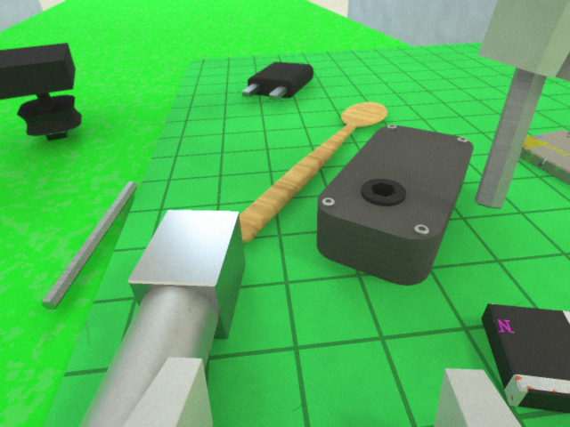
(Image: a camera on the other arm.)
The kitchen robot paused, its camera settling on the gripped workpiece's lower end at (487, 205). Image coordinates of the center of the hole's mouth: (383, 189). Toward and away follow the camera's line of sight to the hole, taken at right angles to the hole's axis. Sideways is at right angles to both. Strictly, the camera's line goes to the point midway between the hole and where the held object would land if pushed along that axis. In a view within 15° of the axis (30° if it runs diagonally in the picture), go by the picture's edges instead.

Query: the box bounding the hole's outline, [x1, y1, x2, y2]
[371, 183, 396, 196]
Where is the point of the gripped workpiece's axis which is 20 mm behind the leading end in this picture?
(507, 143)
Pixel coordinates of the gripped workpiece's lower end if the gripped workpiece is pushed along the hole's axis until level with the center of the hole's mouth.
(484, 213)
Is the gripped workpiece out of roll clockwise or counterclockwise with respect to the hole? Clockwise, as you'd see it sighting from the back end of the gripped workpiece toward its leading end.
Clockwise
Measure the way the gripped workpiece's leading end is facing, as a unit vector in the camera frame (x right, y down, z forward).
[-0.15, 0.94, 0.30]
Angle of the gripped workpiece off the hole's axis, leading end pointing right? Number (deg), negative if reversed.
-1
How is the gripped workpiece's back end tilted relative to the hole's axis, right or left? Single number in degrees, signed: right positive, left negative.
1
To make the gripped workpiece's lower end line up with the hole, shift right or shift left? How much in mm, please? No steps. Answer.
33 mm left
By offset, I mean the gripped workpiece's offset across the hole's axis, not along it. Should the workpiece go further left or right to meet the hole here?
left
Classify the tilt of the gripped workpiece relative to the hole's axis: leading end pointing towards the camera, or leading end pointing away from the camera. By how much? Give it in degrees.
22 degrees towards
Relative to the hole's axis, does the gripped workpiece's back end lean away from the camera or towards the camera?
Away
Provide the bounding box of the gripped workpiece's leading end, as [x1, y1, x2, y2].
[475, 202, 499, 208]
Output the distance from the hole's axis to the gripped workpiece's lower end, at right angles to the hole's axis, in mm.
33
